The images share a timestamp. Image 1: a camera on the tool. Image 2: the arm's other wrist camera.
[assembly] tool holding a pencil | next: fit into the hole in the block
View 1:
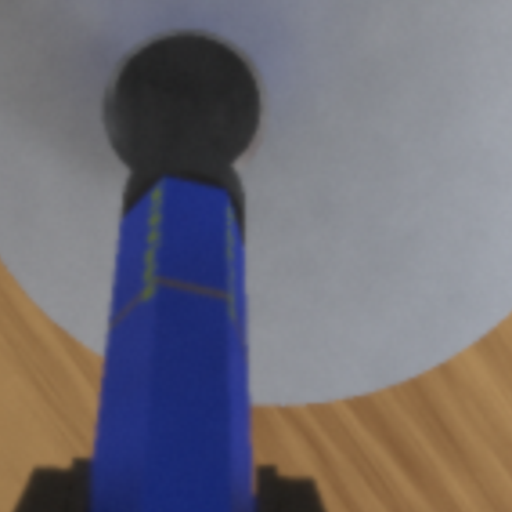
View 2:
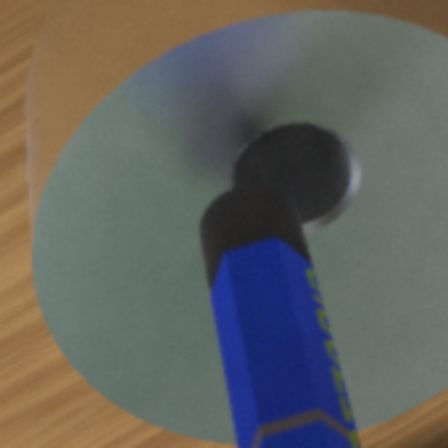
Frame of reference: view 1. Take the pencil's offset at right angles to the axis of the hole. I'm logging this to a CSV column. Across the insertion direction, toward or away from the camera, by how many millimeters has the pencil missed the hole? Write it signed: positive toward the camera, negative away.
-5.9
